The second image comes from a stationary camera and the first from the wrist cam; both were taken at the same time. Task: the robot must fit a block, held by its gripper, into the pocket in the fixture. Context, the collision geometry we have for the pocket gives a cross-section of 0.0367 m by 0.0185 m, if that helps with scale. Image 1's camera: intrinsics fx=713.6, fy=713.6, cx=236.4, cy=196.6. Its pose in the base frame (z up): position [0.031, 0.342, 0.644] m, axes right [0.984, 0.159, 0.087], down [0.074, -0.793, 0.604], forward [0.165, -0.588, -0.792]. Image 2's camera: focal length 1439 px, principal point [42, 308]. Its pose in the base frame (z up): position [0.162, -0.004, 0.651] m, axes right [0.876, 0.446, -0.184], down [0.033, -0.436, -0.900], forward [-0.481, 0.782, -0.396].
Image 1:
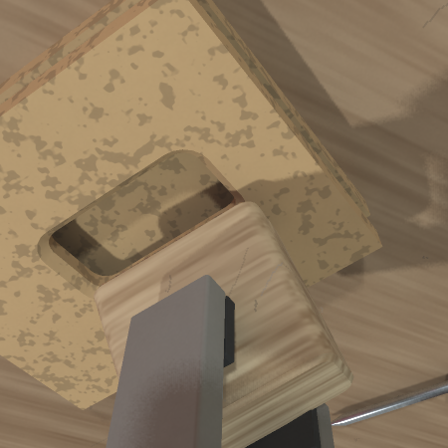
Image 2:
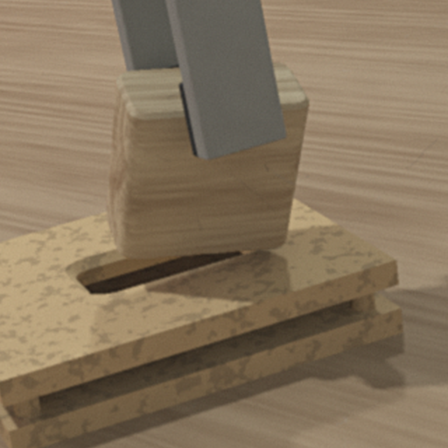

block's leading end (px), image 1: [186, 261]
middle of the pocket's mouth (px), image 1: [141, 230]
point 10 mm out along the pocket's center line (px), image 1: [140, 265]
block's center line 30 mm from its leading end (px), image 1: [243, 398]
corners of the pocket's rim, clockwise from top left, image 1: [39, 247], [187, 151], [244, 213], [102, 299]
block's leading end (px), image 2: [195, 231]
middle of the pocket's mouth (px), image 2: [163, 255]
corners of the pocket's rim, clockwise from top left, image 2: [69, 266], [224, 220], [260, 245], [97, 294]
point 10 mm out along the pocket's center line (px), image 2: [156, 212]
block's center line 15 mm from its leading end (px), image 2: [202, 171]
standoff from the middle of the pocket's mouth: 6.4 mm
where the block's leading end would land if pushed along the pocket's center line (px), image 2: [199, 259]
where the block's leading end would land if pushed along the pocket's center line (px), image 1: [185, 240]
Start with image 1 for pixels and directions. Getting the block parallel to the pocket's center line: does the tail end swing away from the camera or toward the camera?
toward
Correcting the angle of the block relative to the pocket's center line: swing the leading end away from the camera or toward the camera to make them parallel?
away
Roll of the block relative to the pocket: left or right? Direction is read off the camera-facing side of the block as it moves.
right
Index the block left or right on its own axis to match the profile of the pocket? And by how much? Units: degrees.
left, 8.6°
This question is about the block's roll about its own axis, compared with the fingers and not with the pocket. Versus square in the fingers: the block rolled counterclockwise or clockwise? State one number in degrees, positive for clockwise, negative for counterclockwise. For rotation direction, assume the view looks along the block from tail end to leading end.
6.2
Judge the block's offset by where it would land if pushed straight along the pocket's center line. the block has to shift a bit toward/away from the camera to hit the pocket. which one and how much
toward, 2.6 mm
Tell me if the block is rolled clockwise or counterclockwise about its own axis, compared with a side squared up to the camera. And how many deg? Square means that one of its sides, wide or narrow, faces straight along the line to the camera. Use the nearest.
counterclockwise, 13.7°
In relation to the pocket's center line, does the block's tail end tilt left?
no
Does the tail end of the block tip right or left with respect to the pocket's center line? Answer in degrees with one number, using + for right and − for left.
16.7
